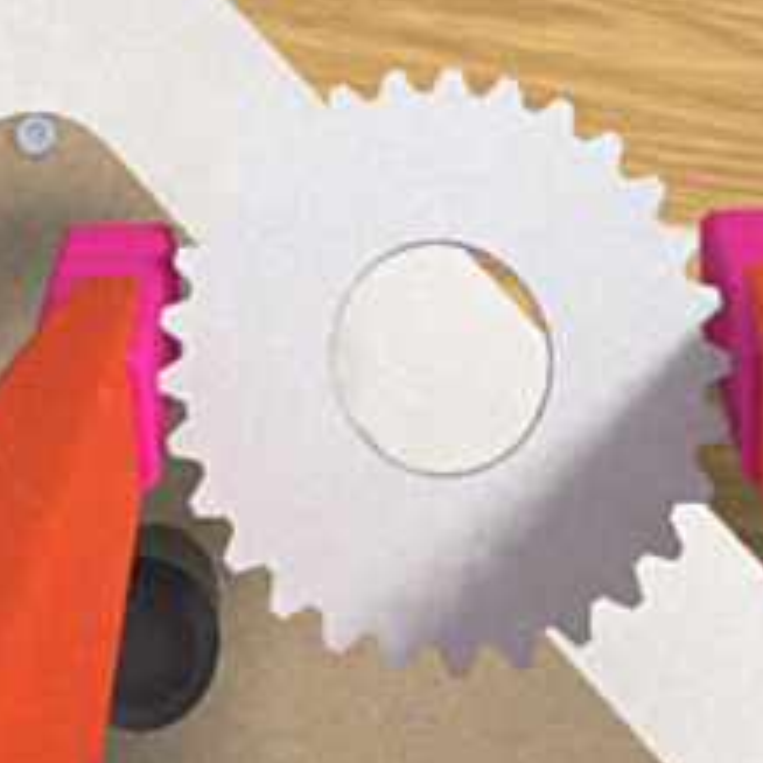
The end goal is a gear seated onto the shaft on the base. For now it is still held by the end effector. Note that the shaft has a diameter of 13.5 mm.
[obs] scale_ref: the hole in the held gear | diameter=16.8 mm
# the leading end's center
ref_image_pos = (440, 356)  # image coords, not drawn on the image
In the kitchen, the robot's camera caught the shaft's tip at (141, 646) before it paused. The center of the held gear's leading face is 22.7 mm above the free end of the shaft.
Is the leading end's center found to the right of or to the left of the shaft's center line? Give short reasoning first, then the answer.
Leading end at (440, 356), shaft at (141, 646)
Gap along the axis ≈ 22.7 mm
Pushed straight on, it lands at (409, 359)
Its miss has a component of 268.7 px to the right
Scale that way ≈ 11.32 px/mm
Offset = 268.7 / 11.32 = 23.7 mm
=> Right
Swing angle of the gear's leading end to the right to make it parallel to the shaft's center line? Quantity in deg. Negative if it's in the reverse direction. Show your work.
Leading end at (440, 356)
10 mm back along its center line: (440, 356)
If it were straight, that would be at (457, 354)
The difference has a component of 16.6 px to the left
At about 13.54 px/mm, that's 16.6 / 13.54 = 1.2 mm
Its rear end leans asin(1.2 / 10) = 7° that way, so its leading end points to the right
=> -7
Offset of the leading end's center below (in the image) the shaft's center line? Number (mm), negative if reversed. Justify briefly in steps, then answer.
Leading end at (440, 356), shaft at (141, 646)
Gap along the axis ≈ 22.7 mm
Pushed straight on, it lands at (409, 359)
Its miss has a component of 286.3 px toward the top of the picture
Scale that way ≈ 12.44 px/mm
Offset = 286.3 / 12.44 = 23.0 mm
=> -23.0
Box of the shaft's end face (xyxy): [86, 585, 196, 709]
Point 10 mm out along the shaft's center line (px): (137, 664)
